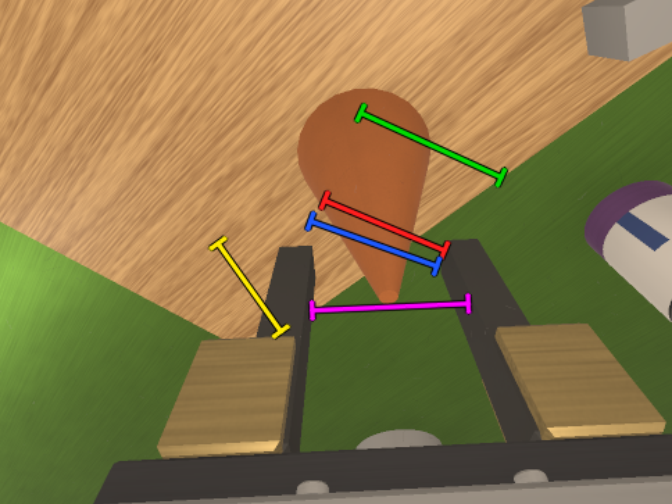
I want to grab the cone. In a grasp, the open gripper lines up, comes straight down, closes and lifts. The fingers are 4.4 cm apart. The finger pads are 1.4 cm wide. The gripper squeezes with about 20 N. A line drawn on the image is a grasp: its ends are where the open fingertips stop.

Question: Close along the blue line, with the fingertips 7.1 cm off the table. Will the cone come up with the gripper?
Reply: Yes.
